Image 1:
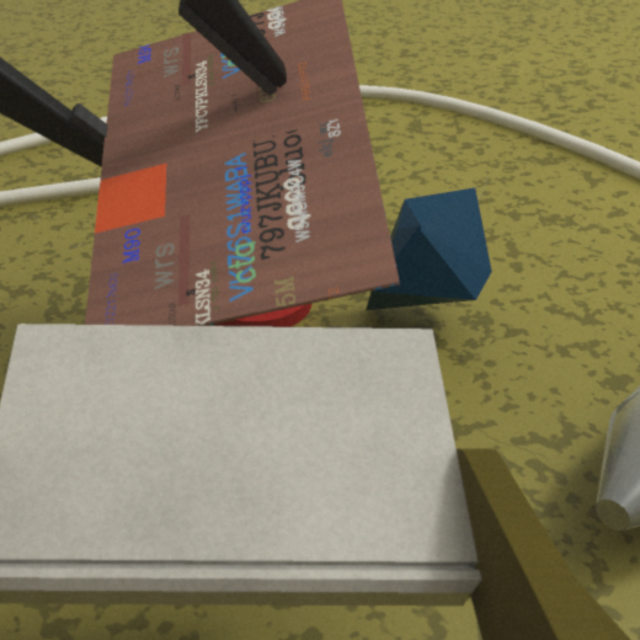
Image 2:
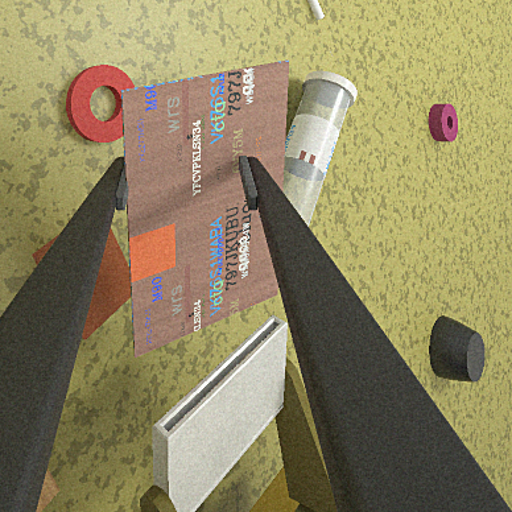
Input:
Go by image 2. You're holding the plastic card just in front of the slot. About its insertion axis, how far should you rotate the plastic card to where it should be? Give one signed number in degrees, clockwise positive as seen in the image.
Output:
-18°
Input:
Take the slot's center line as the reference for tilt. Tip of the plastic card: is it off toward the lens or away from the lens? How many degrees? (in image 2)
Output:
Away from the lens, 2°
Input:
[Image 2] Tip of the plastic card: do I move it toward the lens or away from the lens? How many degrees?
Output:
Toward the lens, 2°
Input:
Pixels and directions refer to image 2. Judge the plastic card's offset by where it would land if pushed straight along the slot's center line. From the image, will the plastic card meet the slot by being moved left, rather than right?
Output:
No
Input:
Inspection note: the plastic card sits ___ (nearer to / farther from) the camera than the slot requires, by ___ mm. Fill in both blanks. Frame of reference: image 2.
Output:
Farther from, 6 mm
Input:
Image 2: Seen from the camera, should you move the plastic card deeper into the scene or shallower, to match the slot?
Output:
Shallower
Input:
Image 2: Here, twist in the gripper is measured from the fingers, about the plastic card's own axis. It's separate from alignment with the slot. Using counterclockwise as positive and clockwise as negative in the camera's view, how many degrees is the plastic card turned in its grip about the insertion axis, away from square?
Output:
+28°
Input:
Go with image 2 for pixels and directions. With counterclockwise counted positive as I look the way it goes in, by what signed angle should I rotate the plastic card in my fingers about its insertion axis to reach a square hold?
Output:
-28°
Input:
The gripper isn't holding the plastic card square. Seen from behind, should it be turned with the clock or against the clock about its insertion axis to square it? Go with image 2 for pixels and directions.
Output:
It should be turned with the clock.
